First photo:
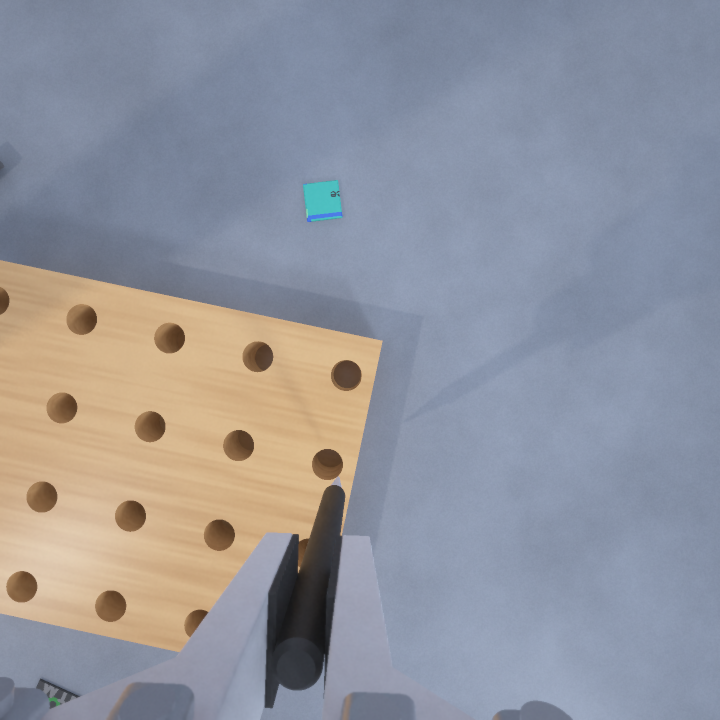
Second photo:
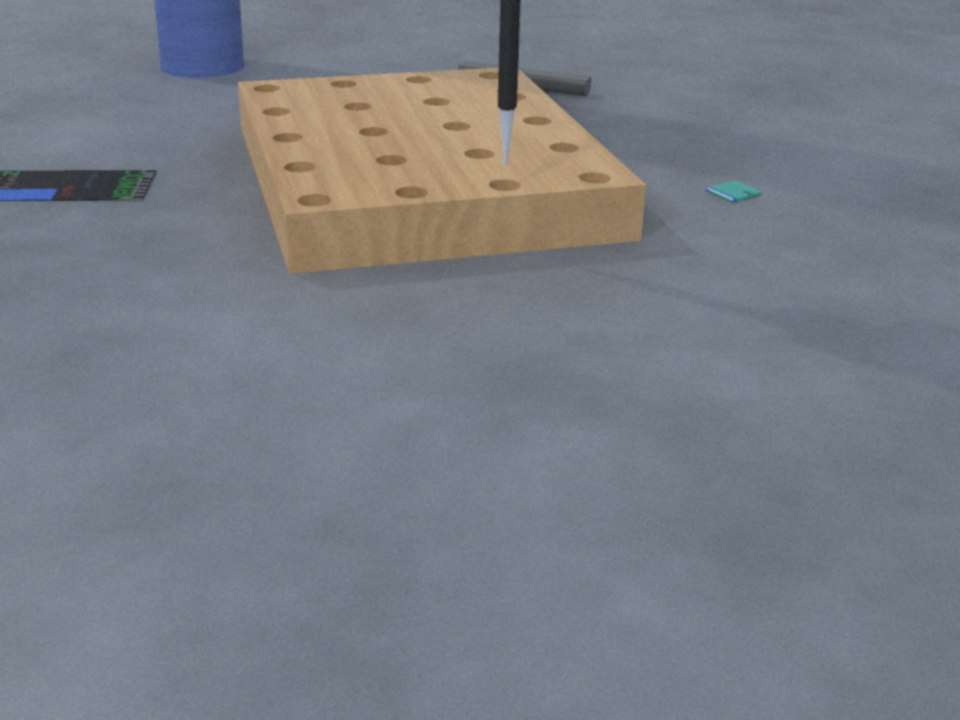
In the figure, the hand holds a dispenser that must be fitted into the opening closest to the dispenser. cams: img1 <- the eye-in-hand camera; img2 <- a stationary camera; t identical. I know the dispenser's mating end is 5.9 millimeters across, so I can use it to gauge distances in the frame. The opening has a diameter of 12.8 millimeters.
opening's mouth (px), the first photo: [327, 464]
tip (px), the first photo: [338, 478]
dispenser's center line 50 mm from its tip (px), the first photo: [327, 527]
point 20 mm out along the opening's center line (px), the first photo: [323, 477]
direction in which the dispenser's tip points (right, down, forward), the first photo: [0.02, 0.03, 1.00]
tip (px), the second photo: [505, 164]
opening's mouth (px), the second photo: [504, 185]
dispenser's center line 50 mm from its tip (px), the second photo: [509, 32]
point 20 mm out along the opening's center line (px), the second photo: [506, 135]
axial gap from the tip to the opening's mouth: 10.4 mm
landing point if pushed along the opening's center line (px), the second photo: [504, 190]
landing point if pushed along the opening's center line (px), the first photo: [339, 471]
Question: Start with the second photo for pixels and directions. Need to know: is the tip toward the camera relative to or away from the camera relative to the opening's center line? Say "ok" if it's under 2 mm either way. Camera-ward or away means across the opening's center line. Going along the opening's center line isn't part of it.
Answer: toward
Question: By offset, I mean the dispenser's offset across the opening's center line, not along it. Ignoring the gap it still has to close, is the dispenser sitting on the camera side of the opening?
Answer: Yes
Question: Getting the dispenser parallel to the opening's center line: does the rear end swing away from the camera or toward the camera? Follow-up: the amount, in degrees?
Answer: toward, 1.0 degrees
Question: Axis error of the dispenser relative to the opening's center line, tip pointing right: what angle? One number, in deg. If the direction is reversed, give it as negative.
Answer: 0.1
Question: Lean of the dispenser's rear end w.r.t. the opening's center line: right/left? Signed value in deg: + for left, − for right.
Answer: 0.1
